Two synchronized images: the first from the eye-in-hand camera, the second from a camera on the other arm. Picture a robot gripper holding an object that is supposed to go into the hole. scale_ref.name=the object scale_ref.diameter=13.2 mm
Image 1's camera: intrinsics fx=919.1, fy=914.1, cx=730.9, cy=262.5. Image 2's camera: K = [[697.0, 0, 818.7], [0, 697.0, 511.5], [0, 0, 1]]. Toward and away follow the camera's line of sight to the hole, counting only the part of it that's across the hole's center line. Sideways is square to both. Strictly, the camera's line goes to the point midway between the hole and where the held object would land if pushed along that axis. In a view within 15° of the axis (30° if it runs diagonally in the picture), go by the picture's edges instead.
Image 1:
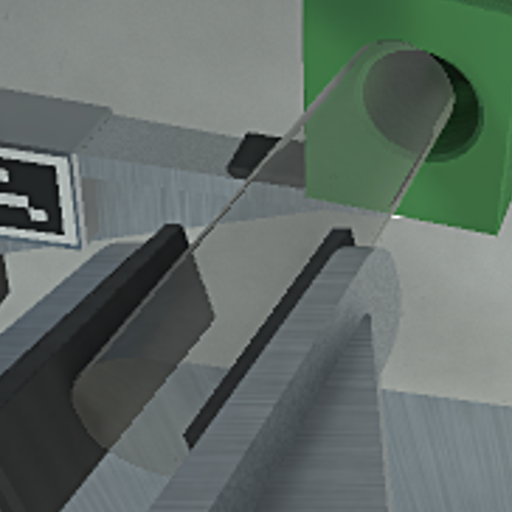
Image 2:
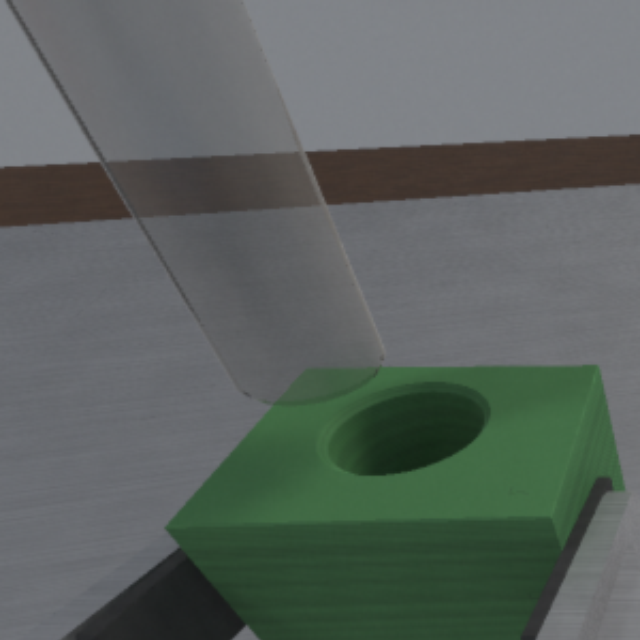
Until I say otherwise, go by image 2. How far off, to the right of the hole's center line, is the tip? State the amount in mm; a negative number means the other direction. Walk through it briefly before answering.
Tip at (315,372), hole at (406,425)
Gap along the axis ≈ 7.0 mm
Pushed straight in, it lands at (345,428)
Its miss has a component of 56.6 px to the left
Scale that way ≈ 10.53 px/mm
Offset = 56.6 / 10.53 = 5.4 mm
Answer: -5.4
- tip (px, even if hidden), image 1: (402,86)
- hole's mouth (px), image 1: (419,106)
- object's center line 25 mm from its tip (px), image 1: (327,192)
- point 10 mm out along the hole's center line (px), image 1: (397,140)
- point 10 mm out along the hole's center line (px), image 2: (368,342)
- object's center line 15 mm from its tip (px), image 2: (241,221)
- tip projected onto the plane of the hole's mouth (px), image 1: (418,64)
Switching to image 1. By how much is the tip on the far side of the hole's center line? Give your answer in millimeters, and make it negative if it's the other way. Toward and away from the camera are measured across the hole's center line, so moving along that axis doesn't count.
-5.3
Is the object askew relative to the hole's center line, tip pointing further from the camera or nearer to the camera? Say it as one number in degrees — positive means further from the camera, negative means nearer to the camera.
-2
